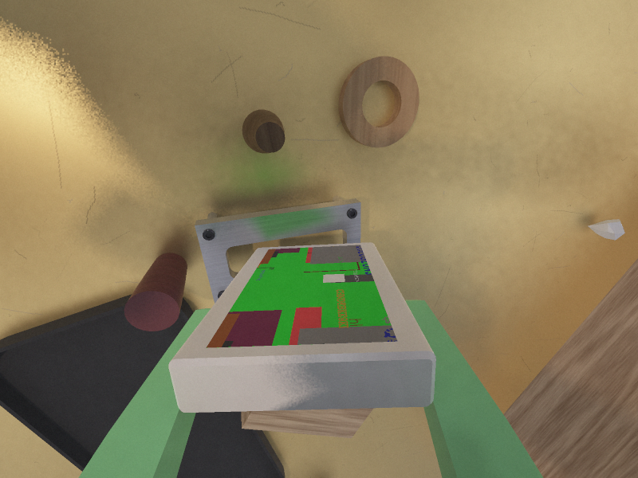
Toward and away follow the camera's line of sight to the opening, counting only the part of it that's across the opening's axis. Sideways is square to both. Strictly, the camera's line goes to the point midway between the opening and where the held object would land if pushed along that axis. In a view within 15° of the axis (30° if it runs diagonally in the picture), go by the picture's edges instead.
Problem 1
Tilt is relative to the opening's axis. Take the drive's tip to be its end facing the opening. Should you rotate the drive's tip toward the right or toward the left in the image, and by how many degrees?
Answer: Toward the left, 12°
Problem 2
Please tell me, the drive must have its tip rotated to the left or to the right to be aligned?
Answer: To the left.
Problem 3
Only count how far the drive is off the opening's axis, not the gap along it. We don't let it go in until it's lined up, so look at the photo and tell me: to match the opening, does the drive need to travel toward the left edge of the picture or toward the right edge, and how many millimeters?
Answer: Toward the left edge, 11.5 mm
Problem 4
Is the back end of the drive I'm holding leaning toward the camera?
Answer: Yes.
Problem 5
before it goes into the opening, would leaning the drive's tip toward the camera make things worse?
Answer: no
